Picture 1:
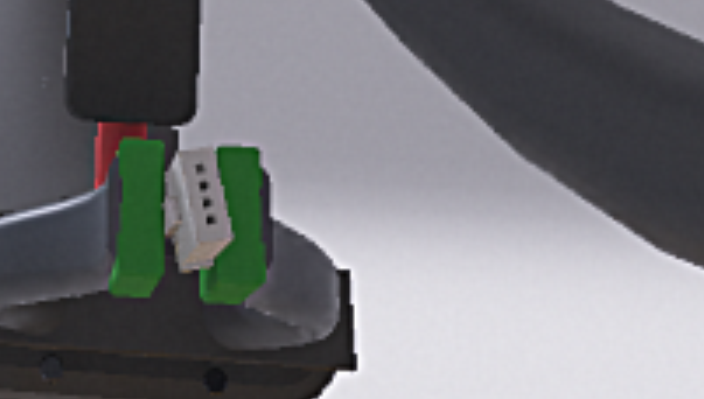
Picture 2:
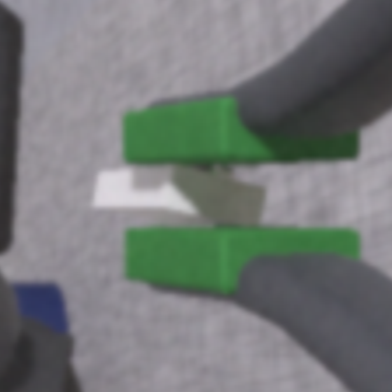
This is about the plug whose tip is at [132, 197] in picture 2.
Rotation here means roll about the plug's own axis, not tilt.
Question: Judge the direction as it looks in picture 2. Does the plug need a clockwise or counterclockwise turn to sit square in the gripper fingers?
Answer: Counterclockwise
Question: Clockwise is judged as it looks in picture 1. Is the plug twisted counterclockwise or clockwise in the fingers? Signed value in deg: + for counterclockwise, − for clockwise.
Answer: 12.6
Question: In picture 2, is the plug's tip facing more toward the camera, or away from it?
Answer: Away
